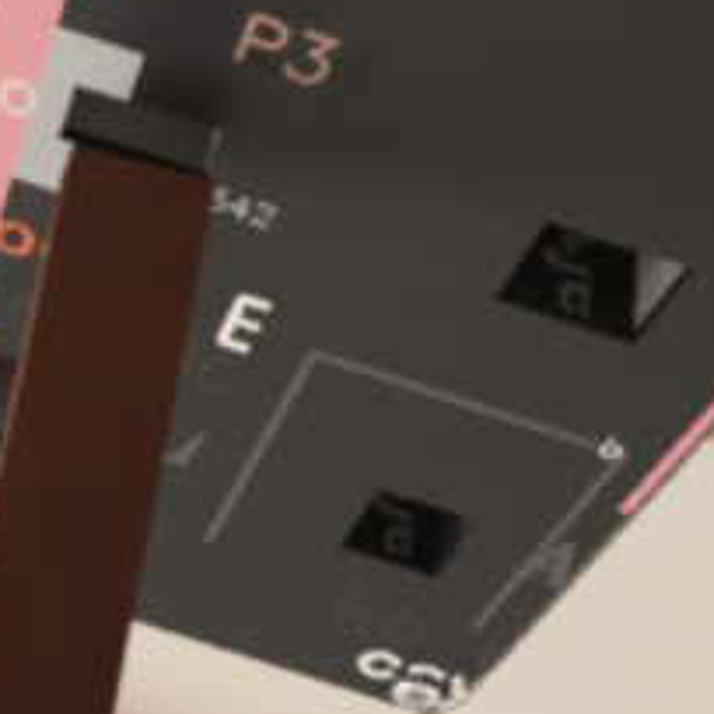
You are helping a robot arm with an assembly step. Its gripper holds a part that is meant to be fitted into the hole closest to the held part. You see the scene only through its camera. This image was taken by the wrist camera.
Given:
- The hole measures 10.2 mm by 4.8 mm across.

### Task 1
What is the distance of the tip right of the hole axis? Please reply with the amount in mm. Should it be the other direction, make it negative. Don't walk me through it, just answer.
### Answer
0.6
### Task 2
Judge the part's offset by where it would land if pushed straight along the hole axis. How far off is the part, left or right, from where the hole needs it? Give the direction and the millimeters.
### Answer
0.6 mm right
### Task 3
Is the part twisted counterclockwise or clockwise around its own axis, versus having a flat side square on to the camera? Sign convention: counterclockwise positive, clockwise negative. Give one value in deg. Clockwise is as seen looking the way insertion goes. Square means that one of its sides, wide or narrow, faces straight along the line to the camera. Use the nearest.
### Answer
-7
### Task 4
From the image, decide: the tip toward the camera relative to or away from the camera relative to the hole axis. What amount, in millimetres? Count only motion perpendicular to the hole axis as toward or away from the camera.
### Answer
Toward, 0.2 mm
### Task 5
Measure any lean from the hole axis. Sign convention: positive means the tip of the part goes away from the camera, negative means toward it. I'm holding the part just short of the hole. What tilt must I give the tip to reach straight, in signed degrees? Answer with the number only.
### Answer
16
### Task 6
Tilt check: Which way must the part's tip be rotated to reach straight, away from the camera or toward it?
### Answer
The tip must be rotated 16° away from the camera.
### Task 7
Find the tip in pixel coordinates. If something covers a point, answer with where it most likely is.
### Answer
[138, 174]
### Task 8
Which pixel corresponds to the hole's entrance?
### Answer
[139, 135]
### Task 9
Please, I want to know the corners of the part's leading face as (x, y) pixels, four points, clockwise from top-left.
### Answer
[78, 144], [209, 178], [196, 204], [68, 170]
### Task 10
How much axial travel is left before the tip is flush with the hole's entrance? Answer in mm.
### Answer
3.8 mm
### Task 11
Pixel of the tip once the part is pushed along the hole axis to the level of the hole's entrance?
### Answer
[149, 135]
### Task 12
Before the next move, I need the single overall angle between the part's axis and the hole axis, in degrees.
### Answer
17 degrees
